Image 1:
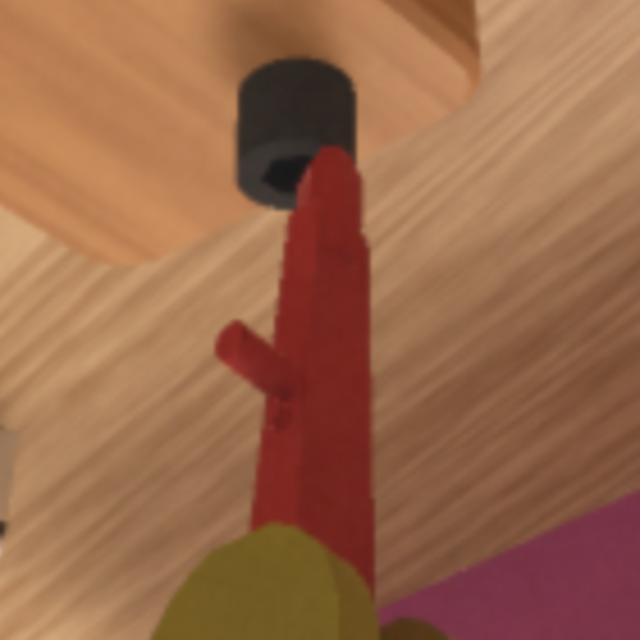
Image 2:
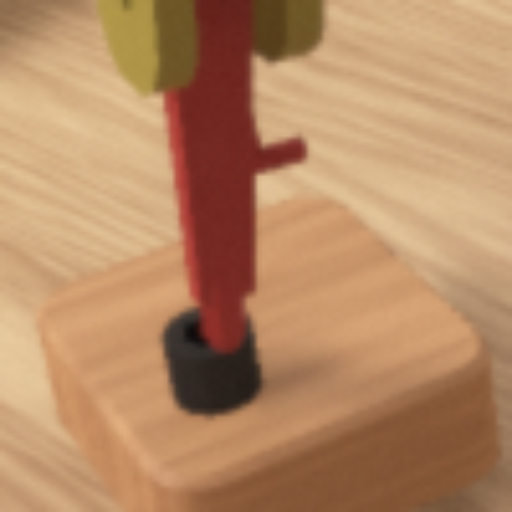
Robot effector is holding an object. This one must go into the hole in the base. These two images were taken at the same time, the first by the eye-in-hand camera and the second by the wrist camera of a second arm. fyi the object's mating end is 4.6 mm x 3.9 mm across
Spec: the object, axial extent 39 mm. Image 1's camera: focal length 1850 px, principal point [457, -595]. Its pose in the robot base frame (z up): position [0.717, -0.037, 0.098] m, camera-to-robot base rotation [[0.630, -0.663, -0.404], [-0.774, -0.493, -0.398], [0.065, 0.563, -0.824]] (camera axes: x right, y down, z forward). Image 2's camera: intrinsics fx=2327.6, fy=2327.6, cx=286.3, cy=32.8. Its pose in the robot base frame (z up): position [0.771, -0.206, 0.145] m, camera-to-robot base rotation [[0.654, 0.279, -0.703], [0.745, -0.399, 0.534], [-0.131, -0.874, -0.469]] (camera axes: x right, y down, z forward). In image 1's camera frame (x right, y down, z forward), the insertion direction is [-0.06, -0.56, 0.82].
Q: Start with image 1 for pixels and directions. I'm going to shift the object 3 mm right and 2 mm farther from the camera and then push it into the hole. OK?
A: Not yet. That move goes the wrong way. Tilt the object's rear end 3 degrees right and 4 degrees farther from the camera, pivoting on its tip. Move the object 3 mm left and 2 mm farther from the camera. Then guide it straight in.
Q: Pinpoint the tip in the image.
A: [332, 156]
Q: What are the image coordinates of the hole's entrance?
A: [296, 175]
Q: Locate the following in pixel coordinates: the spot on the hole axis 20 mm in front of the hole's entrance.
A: [293, 468]
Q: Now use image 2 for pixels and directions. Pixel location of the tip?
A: [226, 345]
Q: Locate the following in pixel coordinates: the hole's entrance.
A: [207, 331]
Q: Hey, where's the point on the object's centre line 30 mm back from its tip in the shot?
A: [205, 54]
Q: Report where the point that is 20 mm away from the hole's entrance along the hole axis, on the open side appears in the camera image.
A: [174, 148]
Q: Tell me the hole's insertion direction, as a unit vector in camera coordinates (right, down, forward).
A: [0.13, 0.87, 0.47]
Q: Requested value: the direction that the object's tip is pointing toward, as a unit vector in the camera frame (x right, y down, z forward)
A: [0.05, 0.90, 0.44]
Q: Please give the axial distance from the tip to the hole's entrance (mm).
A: 0 mm
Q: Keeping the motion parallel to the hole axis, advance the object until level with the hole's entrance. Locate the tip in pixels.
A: [226, 347]
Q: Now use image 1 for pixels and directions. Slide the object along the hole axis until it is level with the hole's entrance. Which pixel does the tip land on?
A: [332, 153]
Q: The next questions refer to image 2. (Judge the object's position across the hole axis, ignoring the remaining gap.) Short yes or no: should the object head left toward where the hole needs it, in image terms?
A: Yes
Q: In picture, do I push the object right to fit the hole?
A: No
